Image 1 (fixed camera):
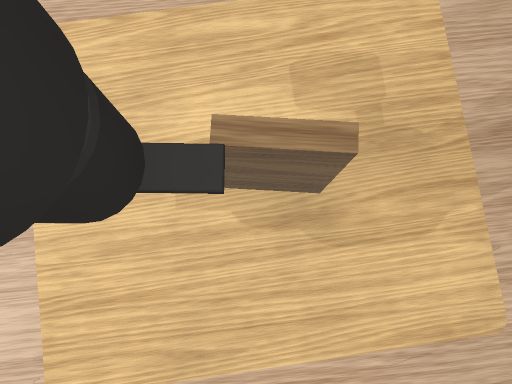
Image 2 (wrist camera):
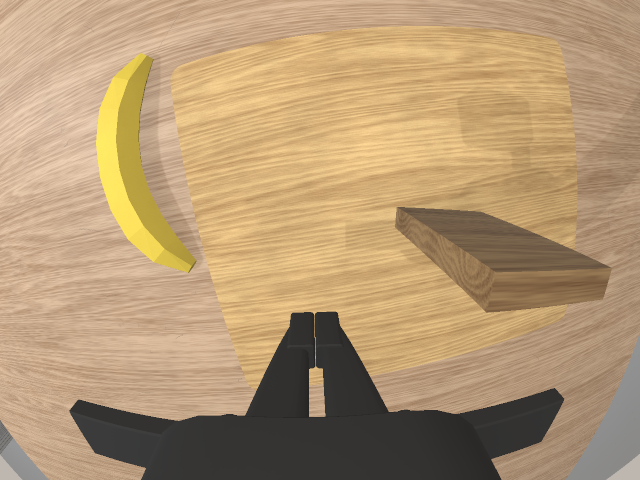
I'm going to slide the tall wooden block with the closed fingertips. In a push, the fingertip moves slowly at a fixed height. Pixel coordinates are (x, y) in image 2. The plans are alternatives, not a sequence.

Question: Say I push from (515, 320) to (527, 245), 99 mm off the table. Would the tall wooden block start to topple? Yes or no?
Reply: Yes

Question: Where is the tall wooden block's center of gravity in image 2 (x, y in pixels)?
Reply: (483, 242)

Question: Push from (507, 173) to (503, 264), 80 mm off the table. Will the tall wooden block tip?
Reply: Yes.
